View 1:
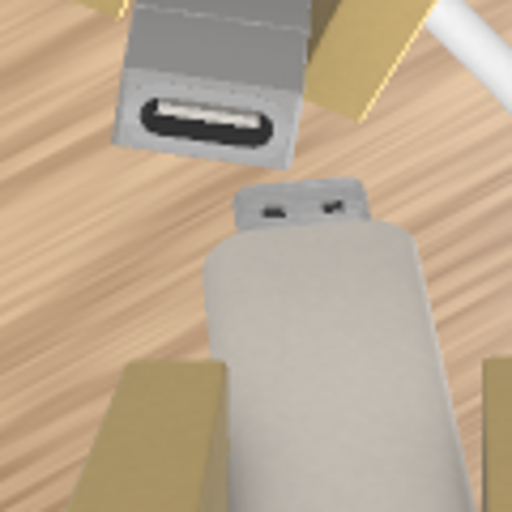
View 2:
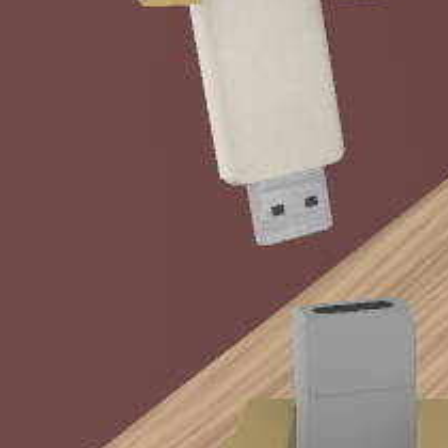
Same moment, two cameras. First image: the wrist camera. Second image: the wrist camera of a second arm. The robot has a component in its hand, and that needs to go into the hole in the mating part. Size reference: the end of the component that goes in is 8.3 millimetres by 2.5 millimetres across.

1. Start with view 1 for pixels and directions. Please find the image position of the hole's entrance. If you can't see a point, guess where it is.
(206, 122)
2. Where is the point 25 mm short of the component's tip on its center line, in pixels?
(343, 462)
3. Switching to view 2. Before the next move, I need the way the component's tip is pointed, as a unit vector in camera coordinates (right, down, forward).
[0.15, 0.97, 0.19]
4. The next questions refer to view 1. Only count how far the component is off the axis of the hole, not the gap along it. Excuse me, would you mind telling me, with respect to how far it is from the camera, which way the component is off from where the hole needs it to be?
Too near the camera
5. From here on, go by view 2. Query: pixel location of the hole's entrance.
(353, 307)
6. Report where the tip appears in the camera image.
(295, 235)
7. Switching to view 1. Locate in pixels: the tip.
(298, 195)
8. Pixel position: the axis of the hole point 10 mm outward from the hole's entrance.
(195, 210)
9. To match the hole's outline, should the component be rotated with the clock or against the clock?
with
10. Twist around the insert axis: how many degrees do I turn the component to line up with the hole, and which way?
10.5°, clockwise
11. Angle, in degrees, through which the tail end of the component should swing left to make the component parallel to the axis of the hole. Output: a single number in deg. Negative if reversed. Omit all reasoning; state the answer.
8.0
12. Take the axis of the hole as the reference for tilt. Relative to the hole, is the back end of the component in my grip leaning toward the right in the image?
Yes
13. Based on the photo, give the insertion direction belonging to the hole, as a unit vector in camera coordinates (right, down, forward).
[0.00, -0.42, 0.91]
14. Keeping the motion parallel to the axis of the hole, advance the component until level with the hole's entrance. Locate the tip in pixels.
(304, 120)
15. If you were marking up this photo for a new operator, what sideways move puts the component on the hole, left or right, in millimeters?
Left, 6 mm
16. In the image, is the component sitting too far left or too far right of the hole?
Right
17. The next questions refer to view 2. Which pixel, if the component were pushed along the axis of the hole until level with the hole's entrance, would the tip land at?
(297, 316)
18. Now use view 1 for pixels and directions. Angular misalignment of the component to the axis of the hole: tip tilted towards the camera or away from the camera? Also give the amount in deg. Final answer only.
towards, 0.3°
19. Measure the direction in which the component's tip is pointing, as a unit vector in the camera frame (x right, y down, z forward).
[-0.14, -0.44, 0.89]
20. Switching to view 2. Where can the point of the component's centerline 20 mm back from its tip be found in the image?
(262, 42)
